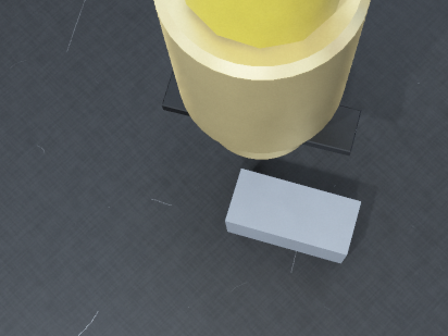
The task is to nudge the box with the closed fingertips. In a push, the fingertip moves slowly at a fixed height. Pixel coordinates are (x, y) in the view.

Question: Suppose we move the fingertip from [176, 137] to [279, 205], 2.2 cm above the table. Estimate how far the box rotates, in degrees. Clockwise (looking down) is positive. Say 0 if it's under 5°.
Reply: 0
